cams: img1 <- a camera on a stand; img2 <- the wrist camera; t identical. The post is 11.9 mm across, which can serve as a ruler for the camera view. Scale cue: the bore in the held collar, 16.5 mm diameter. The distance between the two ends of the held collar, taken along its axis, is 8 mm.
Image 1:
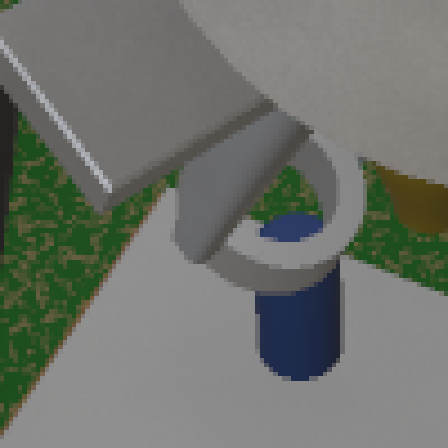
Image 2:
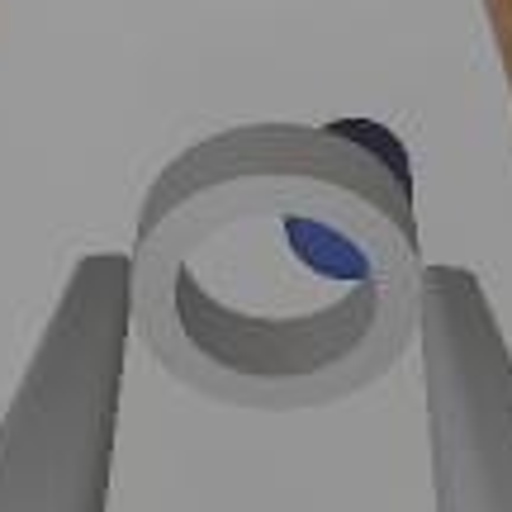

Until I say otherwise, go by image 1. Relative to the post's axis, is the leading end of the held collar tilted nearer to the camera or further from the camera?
further
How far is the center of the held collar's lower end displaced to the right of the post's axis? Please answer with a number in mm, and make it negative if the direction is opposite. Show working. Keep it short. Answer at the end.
Leading end at [262, 211], post at [296, 242]
Gap along the axis ≈ 10.5 mm
Pushed straight on, it lands at [264, 264]
Its miss has a component of 32.8 px to the left
Scale that way ≈ 7.41 px/mm
Offset = 32.8 / 7.41 = 4.4 mm
Final answer: -4.4
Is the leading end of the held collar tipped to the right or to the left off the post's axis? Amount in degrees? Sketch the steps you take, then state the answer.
Leading end at [262, 211]
10 mm back along its center line: [282, 175]
If it were straight, that would be at [260, 158]
The difference has a component of 22.1 px to the right
At about 7.71 px/mm, that's 22.1 / 7.71 = 2.9 mm
Its tail end leans asin(2.9 / 10) = 17° that way, so its leading end points to the left
Final answer: left, 17 deg
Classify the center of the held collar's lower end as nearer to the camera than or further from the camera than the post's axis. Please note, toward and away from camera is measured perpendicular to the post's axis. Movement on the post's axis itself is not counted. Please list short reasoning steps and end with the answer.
Image 1: leading end at [262, 211], post at [296, 242]
Image 2: leading end at [276, 242], post at [347, 219]
Let g be the gap along the axis, d the offset away from image 1's camera, and s the offset to the right in image 1
s ≈ -4.4 mm
In image 1 it looks 4.1 mm out along the axis: 0.65 g + 0.76 d = 4.1
In image 2 it looks 2.7 mm out along the axis: 0.22 g - 0.8 d + 0.55 s = 2.7
Solving: g = 10.4 mm, d = -3.5 mm
Final answer: nearer
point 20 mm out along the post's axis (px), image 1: [293, 138]
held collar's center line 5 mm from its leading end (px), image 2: [276, 277]
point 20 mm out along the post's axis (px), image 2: [339, 275]
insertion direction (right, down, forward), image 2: [0.08, -0.30, 0.95]
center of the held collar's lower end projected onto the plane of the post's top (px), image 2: [285, 215]
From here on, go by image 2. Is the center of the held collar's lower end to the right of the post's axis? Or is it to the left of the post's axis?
left
